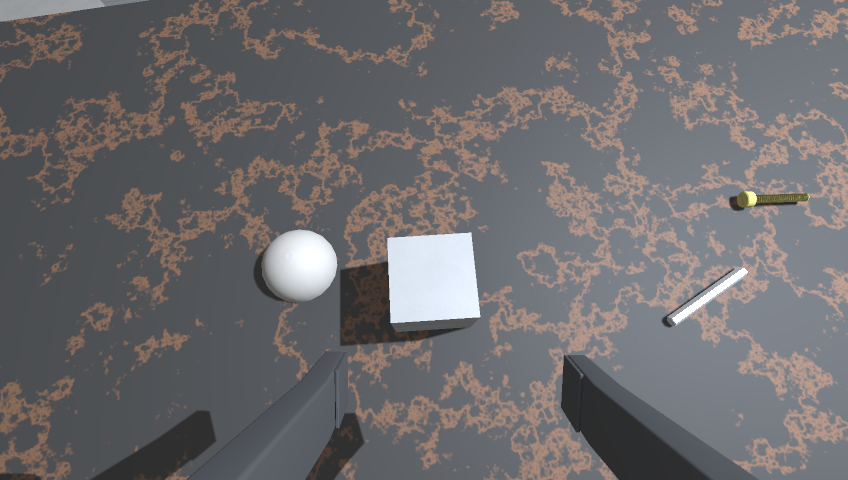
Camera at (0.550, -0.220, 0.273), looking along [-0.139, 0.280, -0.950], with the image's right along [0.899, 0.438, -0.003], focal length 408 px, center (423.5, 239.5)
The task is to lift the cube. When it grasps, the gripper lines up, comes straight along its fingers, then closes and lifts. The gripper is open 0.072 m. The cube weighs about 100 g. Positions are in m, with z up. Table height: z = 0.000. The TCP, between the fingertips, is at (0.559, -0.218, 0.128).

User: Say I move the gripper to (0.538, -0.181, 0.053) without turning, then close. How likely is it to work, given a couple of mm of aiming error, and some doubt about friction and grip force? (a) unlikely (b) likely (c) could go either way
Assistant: a
